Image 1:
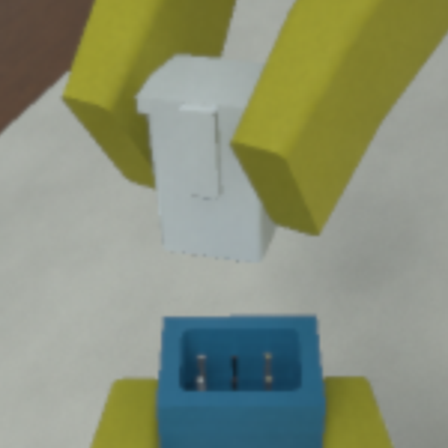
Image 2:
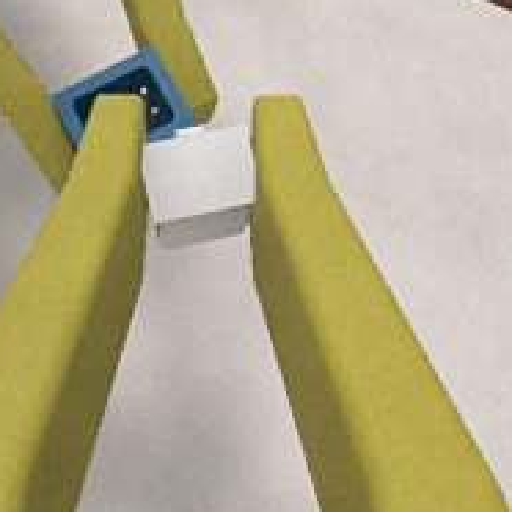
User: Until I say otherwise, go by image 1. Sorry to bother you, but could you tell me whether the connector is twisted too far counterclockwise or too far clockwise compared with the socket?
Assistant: Clockwise
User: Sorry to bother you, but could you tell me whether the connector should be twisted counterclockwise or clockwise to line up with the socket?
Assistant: Counterclockwise
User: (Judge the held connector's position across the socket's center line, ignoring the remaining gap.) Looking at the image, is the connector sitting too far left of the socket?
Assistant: Yes
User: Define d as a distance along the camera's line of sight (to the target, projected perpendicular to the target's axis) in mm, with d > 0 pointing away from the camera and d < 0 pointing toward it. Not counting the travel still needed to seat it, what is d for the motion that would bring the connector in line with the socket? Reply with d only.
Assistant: -22
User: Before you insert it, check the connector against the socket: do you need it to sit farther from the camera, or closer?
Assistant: Closer
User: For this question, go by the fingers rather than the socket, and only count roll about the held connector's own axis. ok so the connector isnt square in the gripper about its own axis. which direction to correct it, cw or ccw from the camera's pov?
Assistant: cw
